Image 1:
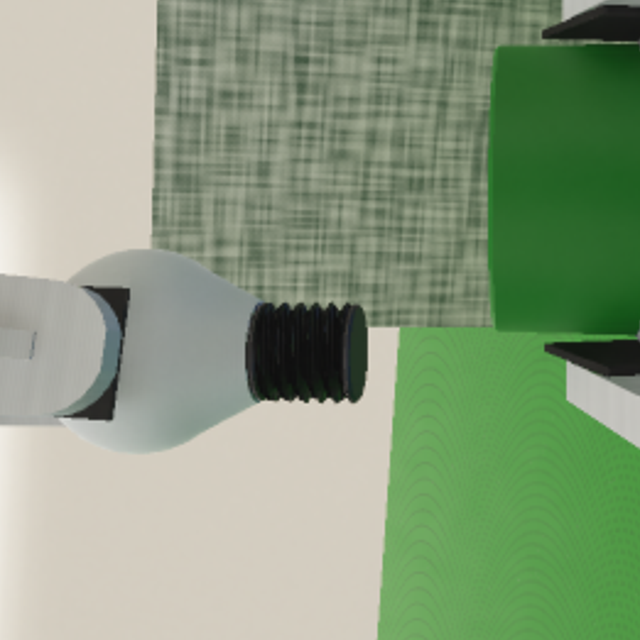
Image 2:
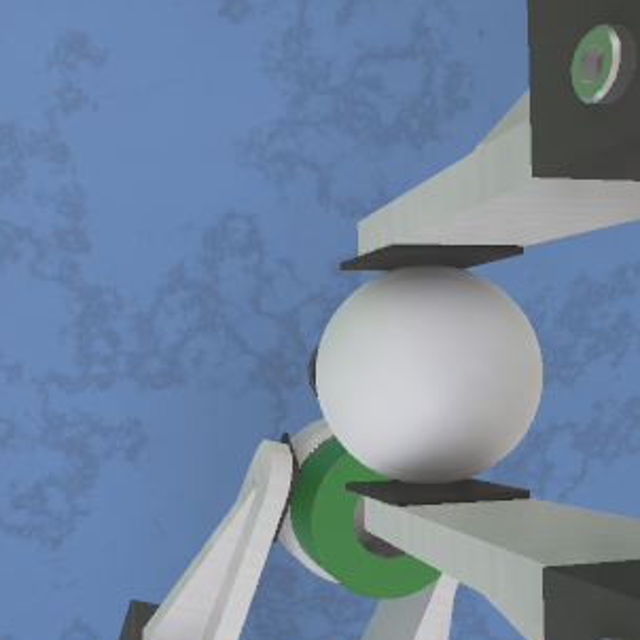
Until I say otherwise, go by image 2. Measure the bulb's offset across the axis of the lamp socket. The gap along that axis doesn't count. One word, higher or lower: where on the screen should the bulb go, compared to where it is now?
lower
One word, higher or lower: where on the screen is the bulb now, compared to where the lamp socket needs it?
higher
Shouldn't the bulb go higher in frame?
No
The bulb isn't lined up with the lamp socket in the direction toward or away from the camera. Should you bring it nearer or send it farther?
Farther
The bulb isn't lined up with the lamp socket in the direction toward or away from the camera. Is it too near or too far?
Too near
